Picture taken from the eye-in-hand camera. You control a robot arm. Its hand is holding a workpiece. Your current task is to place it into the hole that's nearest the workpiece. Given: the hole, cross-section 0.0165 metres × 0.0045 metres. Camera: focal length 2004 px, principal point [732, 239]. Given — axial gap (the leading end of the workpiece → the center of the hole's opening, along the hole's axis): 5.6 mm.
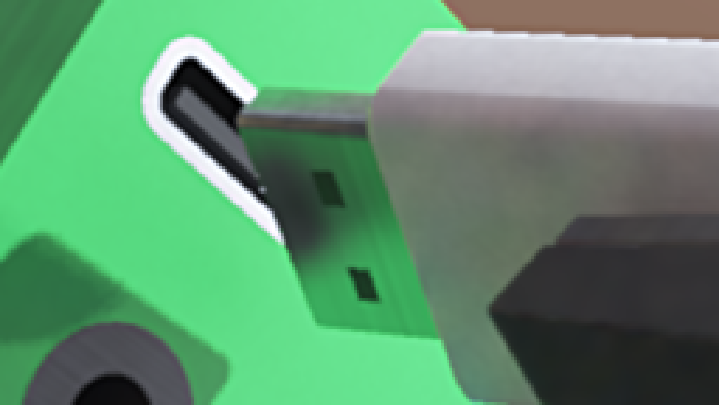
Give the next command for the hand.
Swing the workpiece's tail end 3.8° toward the top of the picture and 15.0° toward the viewer, pivoting on its tip. Roll it 18.0° anticlockwise, as seen from its tail end. Move the workpiece 3.1 mm toward the top of the picture and 2.2 mm away from the viewer. Then push it straight in.
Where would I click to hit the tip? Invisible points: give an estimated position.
[291, 210]
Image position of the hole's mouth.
[258, 158]
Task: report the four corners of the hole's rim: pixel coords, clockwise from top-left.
[186, 46], [356, 206], [326, 263], [150, 106]
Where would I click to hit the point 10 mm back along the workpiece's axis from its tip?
[439, 222]
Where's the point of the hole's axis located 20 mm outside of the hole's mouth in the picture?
[495, 155]
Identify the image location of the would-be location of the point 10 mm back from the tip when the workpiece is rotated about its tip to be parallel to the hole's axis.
[411, 211]
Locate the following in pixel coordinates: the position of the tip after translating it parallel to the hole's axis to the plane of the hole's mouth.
[230, 209]
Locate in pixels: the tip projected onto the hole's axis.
[320, 157]
